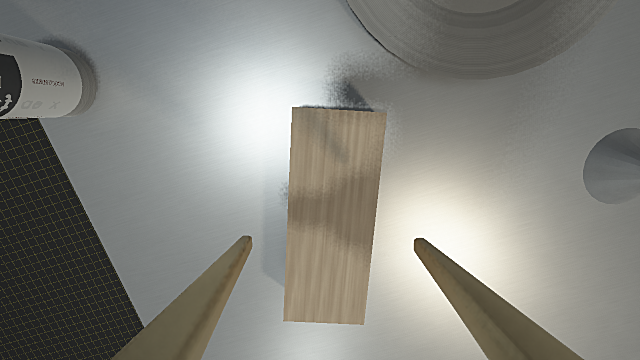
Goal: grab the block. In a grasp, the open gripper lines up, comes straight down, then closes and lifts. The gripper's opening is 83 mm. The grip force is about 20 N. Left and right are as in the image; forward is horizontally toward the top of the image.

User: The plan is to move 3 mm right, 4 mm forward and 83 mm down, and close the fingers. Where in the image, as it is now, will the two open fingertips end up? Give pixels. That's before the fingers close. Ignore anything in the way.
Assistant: (277, 191) and (384, 193)

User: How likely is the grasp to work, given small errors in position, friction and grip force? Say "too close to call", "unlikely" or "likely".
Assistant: likely

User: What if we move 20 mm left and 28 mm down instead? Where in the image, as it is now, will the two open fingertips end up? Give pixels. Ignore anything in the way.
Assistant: (229, 222) and (367, 224)

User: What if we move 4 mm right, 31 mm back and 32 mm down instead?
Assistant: (271, 266) and (401, 267)

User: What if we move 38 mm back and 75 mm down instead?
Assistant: (274, 247) and (380, 248)

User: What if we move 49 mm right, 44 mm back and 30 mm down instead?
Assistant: (342, 285) and (470, 286)
